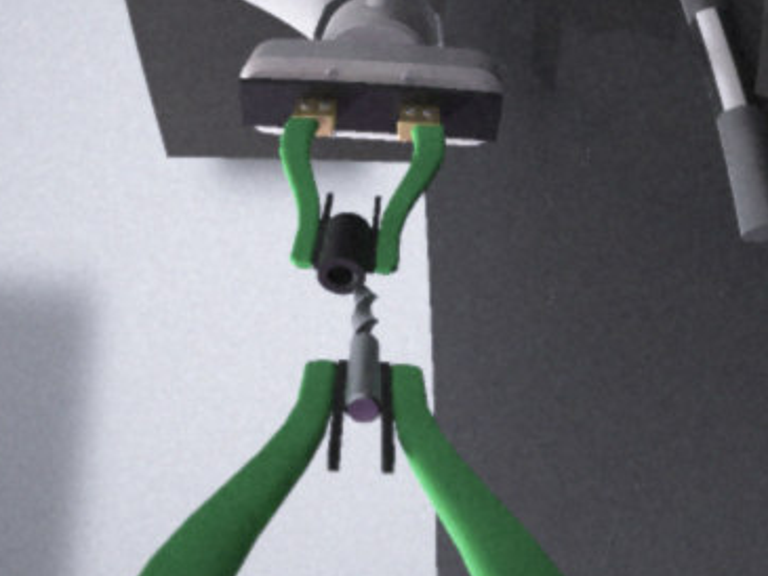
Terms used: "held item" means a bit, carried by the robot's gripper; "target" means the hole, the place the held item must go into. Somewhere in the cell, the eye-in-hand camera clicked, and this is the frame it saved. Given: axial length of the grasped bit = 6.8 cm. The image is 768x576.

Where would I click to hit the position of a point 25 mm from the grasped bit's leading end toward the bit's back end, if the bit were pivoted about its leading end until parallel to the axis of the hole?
(358, 356)
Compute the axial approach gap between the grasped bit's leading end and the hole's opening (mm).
2
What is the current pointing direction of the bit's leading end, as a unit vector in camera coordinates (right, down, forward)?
[0.02, -0.25, 0.97]
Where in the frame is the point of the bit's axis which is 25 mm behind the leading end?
(364, 325)
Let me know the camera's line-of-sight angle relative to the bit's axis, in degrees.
20.1
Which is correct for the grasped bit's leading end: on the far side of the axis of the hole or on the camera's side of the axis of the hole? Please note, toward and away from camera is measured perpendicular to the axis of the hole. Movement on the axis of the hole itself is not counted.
Far side
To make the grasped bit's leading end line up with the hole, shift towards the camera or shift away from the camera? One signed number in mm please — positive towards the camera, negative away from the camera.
2
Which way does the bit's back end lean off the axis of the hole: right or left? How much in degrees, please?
1.0° right
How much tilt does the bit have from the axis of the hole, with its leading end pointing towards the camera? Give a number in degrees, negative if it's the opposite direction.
-24.4
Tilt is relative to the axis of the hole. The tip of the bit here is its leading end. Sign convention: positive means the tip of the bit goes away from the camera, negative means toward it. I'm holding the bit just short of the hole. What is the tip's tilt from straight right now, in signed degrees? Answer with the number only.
24.4
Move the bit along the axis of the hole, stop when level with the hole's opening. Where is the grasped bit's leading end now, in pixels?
(366, 286)
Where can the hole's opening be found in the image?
(341, 277)
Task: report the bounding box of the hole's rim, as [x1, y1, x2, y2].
[328, 267, 354, 286]
